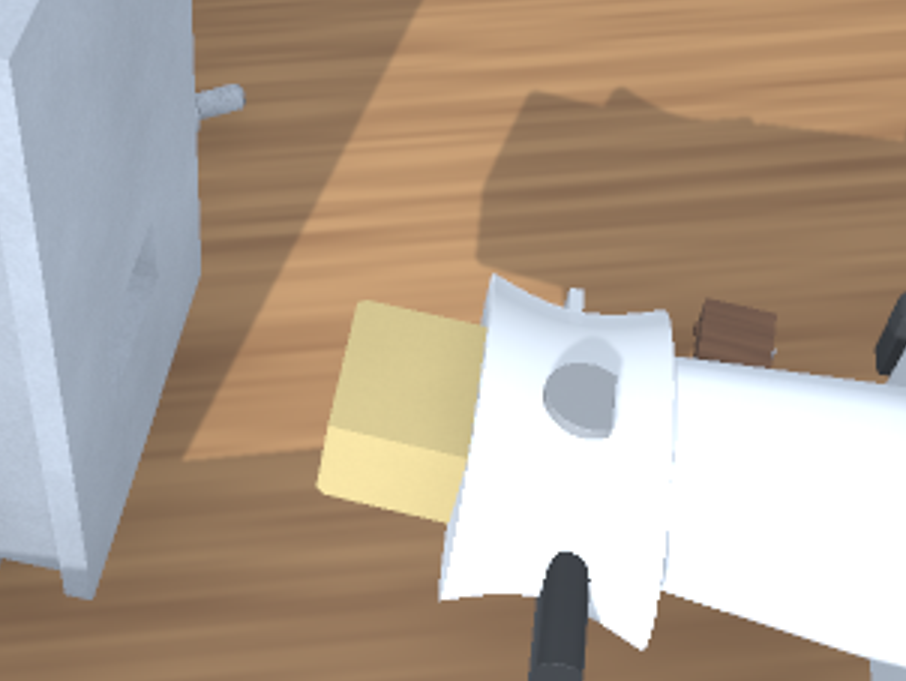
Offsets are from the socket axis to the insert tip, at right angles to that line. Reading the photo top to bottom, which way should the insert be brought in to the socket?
Toward the top
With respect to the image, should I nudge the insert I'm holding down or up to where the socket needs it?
up
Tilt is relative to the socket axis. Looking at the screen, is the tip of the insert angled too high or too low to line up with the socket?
Too high
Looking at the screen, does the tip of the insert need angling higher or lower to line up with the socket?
Lower
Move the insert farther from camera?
Yes
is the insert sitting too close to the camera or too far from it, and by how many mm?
too close to the camera, 11.2 mm
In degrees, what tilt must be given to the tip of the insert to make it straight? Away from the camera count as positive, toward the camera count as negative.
+3°
